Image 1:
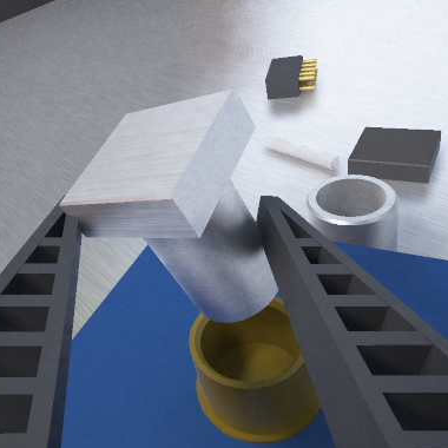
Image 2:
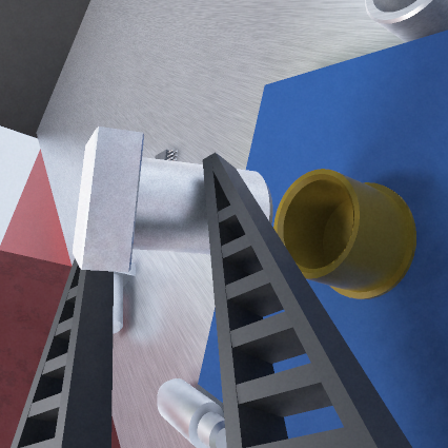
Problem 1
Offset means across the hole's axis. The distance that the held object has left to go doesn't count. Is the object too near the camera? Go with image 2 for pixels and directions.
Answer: Yes
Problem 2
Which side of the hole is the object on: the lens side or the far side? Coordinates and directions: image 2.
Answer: the lens side
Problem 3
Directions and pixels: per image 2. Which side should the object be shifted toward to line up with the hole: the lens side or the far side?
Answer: the far side
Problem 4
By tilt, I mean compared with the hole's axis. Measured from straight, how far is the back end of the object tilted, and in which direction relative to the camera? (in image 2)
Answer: 11°, away from the camera
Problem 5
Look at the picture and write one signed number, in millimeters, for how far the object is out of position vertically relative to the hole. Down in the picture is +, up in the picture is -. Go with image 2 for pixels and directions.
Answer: +3 mm
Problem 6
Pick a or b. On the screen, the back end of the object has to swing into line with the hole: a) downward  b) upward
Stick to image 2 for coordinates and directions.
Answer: b
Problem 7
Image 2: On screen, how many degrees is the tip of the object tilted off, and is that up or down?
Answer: 12°, up
